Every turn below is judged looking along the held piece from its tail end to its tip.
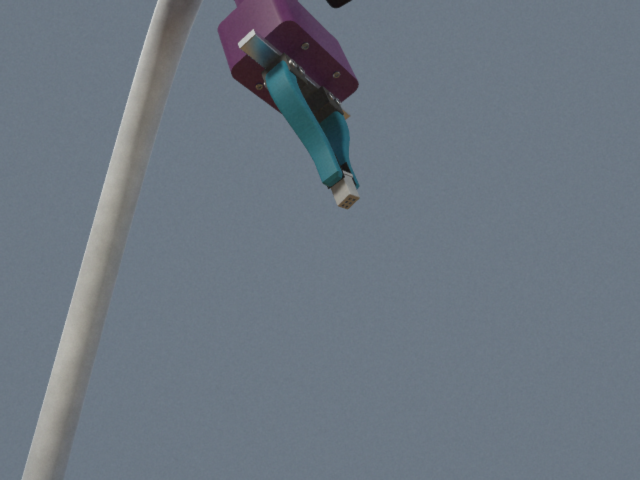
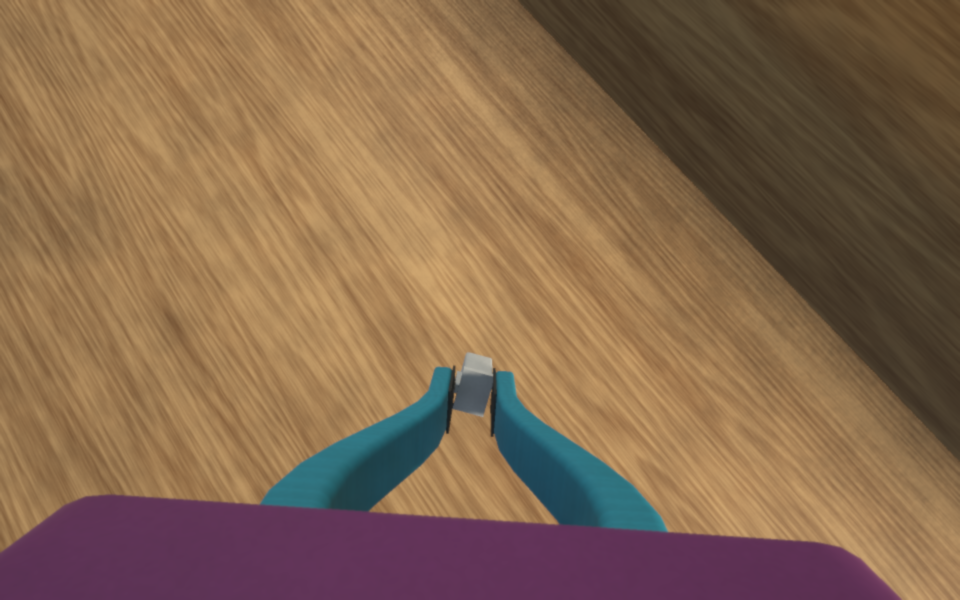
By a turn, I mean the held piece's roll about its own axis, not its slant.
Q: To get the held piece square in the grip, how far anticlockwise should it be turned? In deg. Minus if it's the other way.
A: 12
